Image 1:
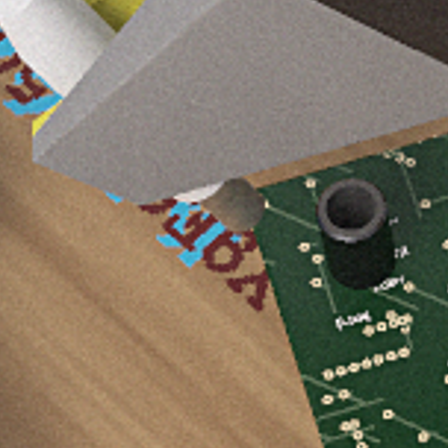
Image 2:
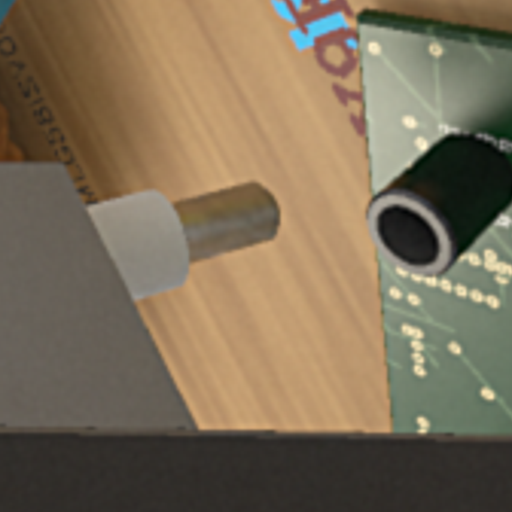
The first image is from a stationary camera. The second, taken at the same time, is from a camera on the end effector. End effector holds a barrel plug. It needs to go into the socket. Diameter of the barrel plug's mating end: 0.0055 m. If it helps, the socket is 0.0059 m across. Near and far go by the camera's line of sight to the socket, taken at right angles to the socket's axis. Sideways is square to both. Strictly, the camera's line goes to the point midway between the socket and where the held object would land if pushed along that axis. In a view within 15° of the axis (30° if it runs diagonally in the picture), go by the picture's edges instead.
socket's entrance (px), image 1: [351, 208]
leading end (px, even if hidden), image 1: [247, 214]
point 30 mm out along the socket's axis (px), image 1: [321, 63]
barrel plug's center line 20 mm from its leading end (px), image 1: [155, 127]
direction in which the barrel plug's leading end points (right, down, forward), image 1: [0.38, 0.34, 0.86]
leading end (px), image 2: [268, 208]
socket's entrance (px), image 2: [407, 235]
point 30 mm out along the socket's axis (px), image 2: [193, 439]
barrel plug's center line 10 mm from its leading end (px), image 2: [173, 235]
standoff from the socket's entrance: 0.0036 m
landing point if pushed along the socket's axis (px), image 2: [290, 190]
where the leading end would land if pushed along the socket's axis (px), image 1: [251, 230]

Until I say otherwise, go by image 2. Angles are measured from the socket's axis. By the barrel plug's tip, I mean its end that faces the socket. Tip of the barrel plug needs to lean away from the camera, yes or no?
Yes

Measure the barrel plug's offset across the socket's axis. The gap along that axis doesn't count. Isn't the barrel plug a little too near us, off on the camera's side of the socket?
No

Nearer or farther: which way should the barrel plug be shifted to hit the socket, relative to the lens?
Nearer

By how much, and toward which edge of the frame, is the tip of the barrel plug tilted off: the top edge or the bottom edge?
20° toward the bottom edge

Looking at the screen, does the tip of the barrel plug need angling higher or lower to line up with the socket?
Higher

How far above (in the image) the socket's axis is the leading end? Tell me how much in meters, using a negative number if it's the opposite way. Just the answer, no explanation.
0.0093

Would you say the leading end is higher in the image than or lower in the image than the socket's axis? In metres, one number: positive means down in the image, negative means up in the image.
-0.0093

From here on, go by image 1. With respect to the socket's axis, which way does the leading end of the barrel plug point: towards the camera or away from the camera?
towards

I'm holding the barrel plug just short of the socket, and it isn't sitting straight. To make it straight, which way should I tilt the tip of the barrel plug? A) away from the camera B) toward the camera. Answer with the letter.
A

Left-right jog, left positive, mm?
-11.7 mm

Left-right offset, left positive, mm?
11.7 mm
